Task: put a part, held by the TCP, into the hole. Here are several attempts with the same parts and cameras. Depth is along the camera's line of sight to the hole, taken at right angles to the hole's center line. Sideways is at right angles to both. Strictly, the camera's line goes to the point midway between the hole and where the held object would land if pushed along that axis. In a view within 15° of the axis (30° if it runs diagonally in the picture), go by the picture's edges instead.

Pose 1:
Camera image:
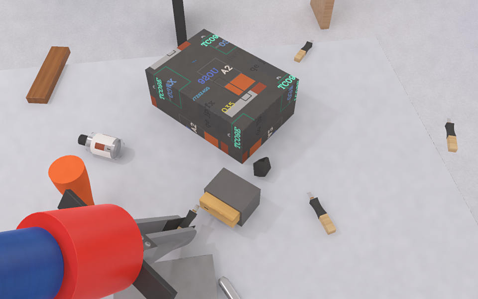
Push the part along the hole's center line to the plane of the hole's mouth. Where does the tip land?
[199, 203]

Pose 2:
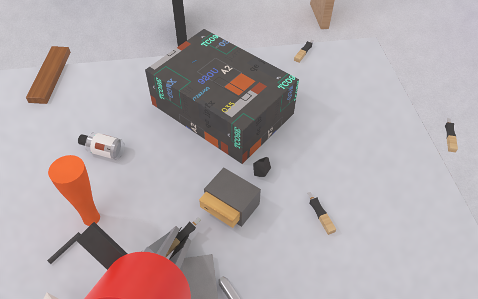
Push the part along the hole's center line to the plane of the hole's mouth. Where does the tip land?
[206, 210]

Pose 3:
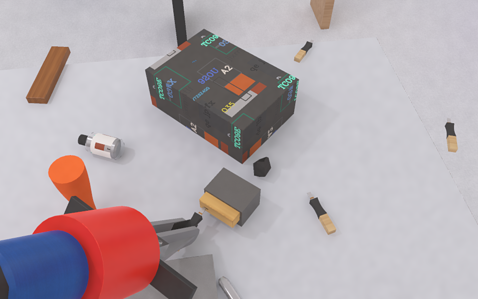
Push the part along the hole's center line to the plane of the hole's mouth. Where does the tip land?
[204, 207]

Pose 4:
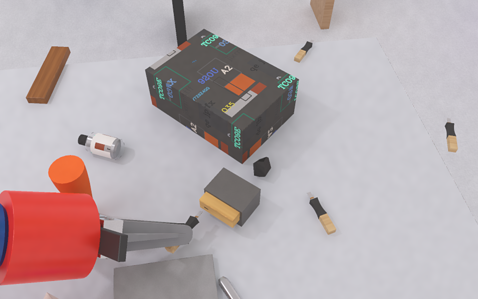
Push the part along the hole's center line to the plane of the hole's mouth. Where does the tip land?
[205, 206]

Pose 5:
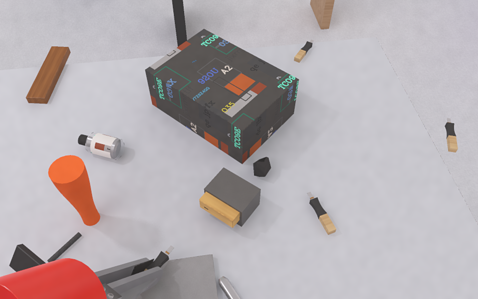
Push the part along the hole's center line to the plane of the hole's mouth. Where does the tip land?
[206, 208]

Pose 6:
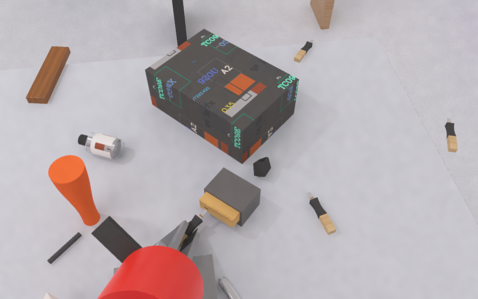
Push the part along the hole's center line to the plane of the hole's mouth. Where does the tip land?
[206, 209]

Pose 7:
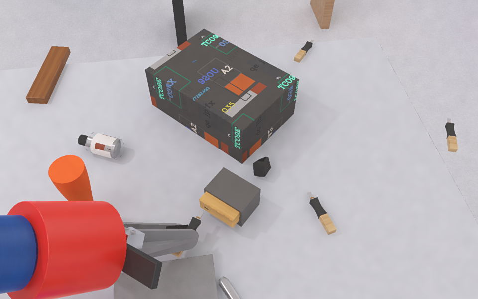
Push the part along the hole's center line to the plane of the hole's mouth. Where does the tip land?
[206, 207]
